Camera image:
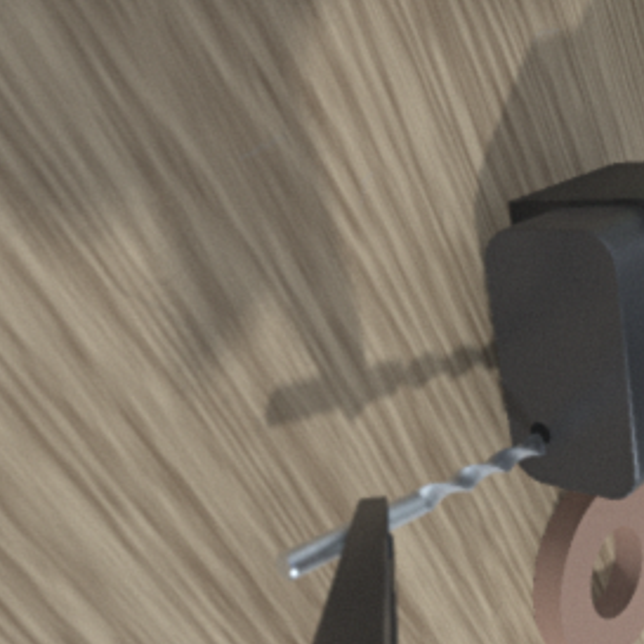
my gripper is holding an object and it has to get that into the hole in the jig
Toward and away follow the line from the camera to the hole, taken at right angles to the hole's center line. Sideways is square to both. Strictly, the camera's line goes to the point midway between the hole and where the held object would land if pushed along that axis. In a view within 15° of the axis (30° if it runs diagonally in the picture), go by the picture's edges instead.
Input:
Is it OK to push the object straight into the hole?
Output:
Not yet. Swing the object's tail end 4.9° toward the bottom of the picture and 6.6° away from the viewer, pivoting on its leading end. Shift the object 1.7 mm toward the top of the picture and 1.3 mm toward the viewer. Then guide it straight in.
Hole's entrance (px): (540, 433)
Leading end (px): (540, 444)
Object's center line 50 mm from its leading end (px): (369, 526)
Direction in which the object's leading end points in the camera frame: [0.66, -0.23, 0.72]
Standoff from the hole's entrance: 0.4 mm
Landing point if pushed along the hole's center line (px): (541, 443)
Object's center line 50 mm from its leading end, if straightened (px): (365, 560)
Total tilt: 8.2°
